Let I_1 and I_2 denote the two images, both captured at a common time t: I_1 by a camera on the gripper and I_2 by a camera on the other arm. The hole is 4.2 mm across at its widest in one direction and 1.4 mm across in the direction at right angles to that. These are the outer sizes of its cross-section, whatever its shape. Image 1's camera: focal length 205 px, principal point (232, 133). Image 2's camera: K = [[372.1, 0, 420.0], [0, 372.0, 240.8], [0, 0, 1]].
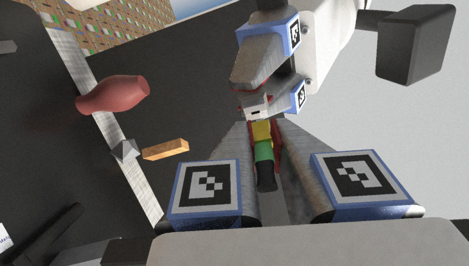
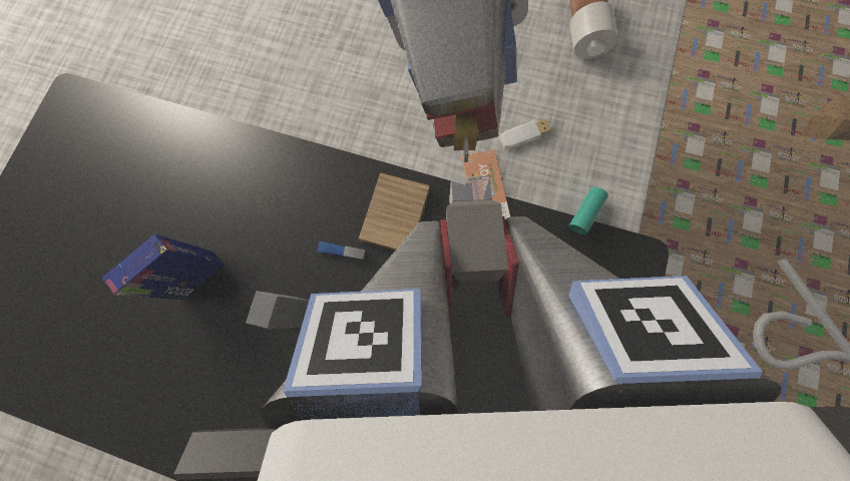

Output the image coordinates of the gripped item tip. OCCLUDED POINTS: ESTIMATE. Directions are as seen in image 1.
(260, 119)
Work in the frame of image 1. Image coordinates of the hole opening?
(255, 112)
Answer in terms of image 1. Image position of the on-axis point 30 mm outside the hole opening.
(262, 155)
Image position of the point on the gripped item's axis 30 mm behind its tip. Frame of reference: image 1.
(265, 167)
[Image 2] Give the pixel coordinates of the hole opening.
(468, 186)
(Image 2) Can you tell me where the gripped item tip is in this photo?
(466, 158)
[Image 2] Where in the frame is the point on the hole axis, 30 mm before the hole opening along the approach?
(459, 82)
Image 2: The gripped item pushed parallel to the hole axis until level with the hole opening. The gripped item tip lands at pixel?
(468, 183)
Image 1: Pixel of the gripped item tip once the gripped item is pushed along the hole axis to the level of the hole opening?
(258, 111)
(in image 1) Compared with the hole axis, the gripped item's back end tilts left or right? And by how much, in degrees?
left, 3°
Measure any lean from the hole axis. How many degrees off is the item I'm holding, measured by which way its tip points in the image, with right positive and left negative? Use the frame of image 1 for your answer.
3°
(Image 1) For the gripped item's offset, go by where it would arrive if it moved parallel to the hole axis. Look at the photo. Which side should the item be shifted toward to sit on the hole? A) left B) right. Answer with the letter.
A
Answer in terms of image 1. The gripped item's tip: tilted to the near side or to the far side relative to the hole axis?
far side
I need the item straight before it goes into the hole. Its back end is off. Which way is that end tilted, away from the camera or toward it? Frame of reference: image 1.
Toward the camera.
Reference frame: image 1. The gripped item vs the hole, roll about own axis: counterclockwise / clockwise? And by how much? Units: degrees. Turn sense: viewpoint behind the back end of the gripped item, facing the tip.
Hard to tell from this view: somewhere between 21° clockwise and 10° counterclockwise. A closer look or another angle would help.
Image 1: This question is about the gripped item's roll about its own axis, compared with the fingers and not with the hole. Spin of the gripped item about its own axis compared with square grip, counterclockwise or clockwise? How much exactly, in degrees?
Unclear from this view: probably between 10° clockwise and 22° counterclockwise. I'd look again from closer, or from another side.
